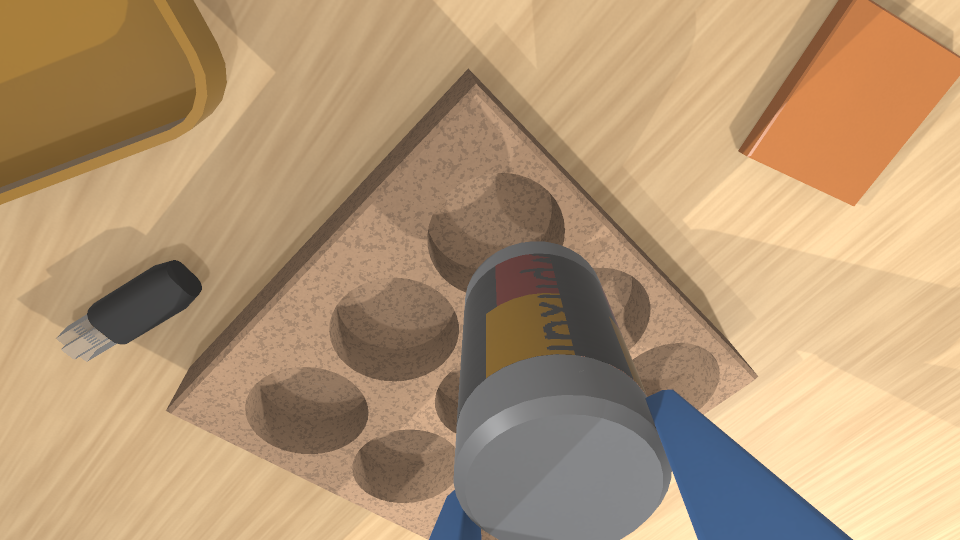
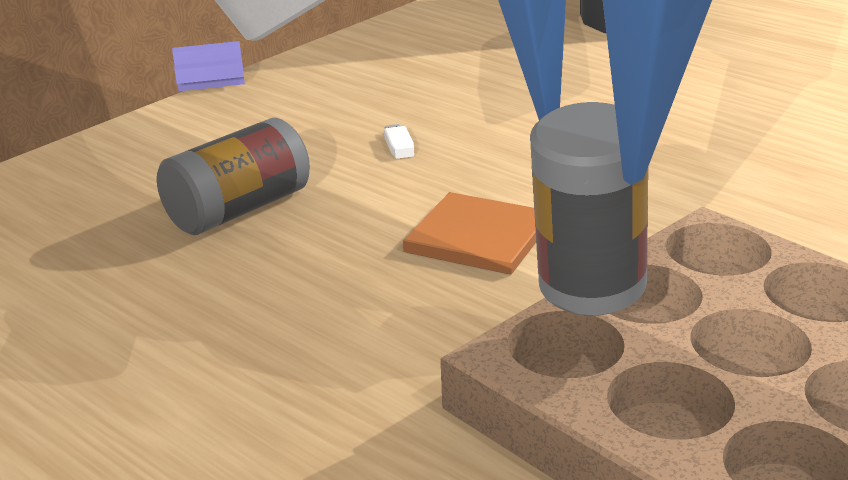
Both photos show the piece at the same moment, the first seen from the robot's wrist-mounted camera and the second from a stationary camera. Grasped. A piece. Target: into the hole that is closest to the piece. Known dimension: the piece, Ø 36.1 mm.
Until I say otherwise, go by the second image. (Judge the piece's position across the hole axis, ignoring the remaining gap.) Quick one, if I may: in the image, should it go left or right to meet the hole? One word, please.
left
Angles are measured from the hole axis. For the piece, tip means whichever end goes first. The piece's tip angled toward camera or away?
away
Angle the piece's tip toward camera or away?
toward
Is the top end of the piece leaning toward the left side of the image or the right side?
Left side
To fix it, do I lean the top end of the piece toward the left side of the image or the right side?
Right side
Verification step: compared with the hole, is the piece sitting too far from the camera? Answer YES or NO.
YES
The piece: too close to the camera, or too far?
Too far
